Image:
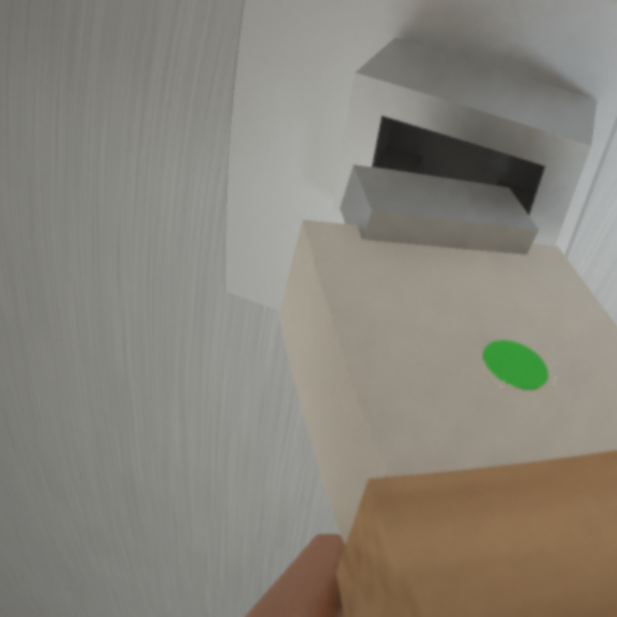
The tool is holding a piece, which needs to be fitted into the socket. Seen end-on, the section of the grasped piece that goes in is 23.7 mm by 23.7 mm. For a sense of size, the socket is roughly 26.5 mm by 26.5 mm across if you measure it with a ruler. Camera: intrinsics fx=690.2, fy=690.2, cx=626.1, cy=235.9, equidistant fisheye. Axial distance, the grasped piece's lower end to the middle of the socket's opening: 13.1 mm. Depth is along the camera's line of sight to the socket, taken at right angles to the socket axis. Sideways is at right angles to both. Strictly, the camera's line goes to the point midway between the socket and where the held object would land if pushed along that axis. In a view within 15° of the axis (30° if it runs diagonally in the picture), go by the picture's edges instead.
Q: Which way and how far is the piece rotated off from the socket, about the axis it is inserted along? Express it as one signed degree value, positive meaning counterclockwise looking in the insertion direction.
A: -8°

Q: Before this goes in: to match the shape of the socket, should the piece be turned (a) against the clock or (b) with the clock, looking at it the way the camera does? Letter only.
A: a

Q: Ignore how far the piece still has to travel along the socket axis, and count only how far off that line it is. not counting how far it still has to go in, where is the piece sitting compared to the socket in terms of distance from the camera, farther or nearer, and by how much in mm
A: nearer, 0.9 mm

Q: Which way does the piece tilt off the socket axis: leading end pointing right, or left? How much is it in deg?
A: left, 31°

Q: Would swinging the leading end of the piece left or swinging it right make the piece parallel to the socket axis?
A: right

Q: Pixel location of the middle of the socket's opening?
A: (444, 212)

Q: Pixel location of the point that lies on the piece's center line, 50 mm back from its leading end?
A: (561, 540)

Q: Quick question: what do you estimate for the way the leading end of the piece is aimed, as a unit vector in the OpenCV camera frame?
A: [-0.50, -0.58, 0.64]

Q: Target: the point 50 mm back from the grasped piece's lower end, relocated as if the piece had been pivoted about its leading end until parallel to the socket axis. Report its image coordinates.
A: (274, 534)

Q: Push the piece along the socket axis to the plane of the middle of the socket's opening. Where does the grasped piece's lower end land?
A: (428, 199)
